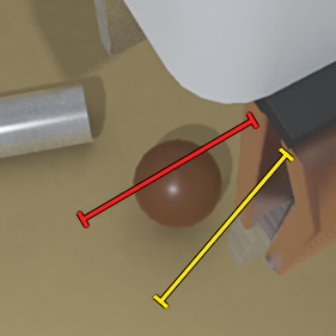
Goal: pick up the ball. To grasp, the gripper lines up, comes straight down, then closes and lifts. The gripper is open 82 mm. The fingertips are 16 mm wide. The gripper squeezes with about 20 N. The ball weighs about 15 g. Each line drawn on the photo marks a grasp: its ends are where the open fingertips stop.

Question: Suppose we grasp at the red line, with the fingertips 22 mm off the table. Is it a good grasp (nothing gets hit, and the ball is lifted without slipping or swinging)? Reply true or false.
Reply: true
